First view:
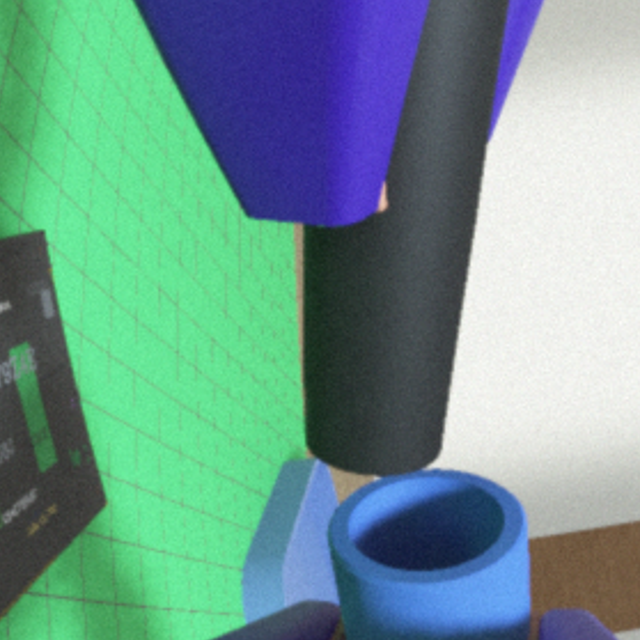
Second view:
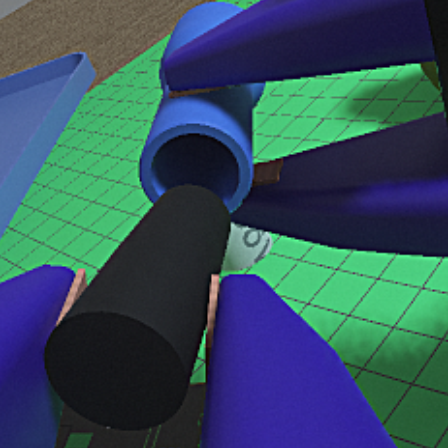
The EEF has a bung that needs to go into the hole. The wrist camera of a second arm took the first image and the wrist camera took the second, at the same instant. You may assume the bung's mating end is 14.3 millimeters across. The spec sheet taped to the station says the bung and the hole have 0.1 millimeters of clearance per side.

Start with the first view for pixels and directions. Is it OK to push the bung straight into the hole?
No. Swing the bung's back end 9 degrees left and 2 degrees toward the camera, pivoting on its leading end. Move the bung 4.0 mm right and 2.3 mm toward the camera. Then slide it straight in.
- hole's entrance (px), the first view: (426, 521)
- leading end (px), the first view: (373, 441)
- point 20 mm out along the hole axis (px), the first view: (409, 324)
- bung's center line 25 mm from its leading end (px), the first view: (394, 165)
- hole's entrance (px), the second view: (195, 174)
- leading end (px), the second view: (191, 222)
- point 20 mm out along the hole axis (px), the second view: (184, 235)
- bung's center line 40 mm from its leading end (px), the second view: (121, 359)
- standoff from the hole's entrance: 7.9 mm
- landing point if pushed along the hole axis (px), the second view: (194, 199)
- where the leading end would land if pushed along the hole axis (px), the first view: (382, 511)
